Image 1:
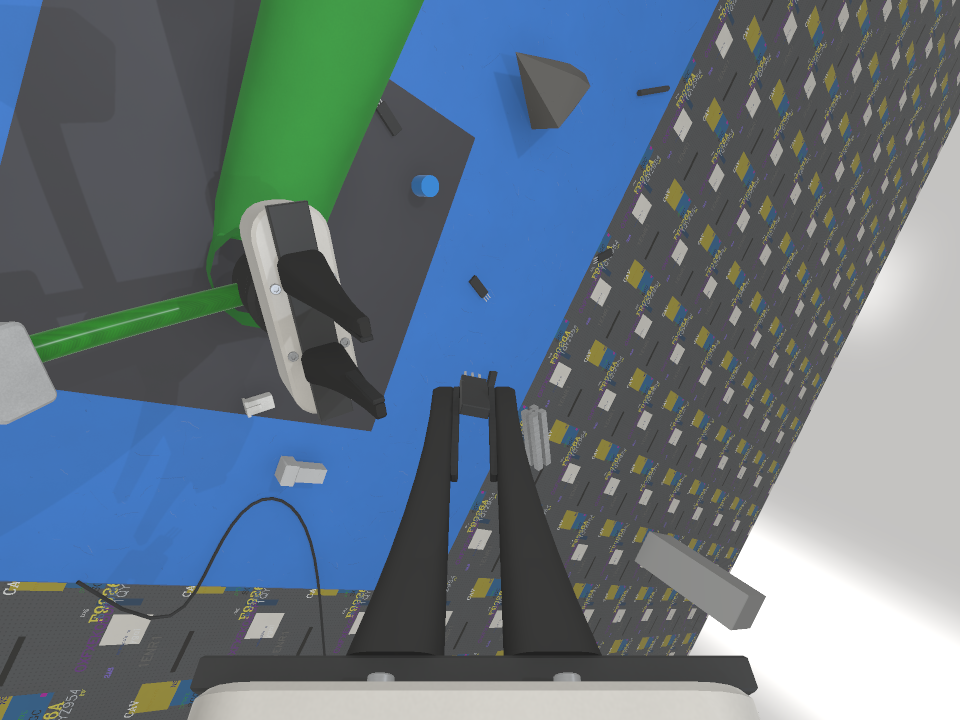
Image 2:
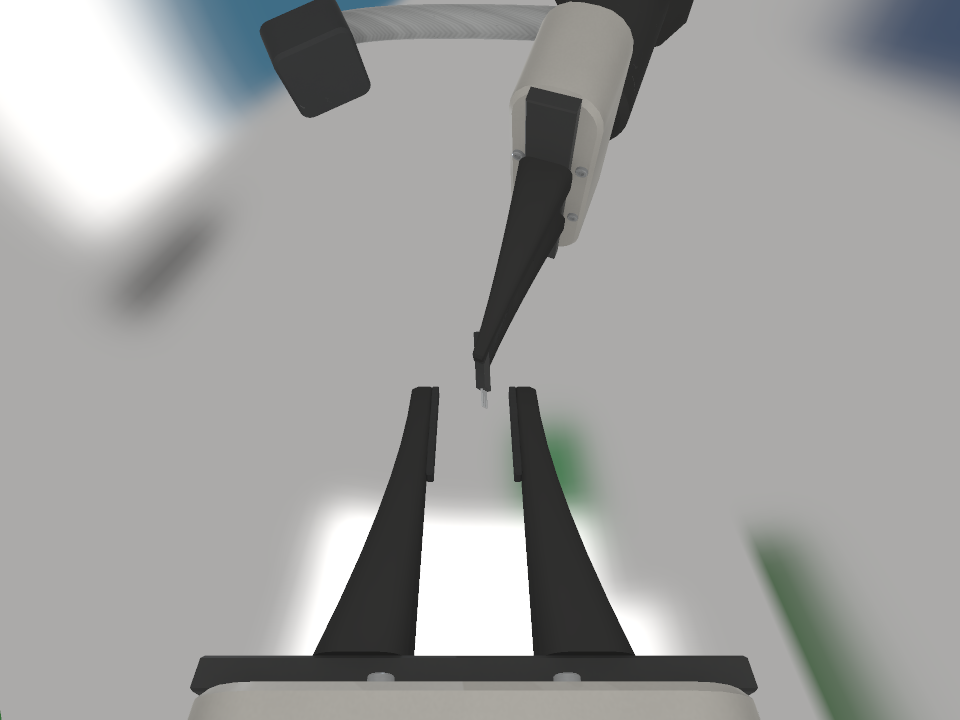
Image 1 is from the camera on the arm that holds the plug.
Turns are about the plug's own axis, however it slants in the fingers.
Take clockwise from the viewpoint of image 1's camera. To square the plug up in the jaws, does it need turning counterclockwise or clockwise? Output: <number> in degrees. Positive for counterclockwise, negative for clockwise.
13
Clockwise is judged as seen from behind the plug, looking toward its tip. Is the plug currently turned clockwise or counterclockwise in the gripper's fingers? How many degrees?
Clockwise, 13 deg
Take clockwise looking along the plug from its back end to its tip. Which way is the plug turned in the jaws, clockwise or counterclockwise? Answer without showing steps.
Clockwise
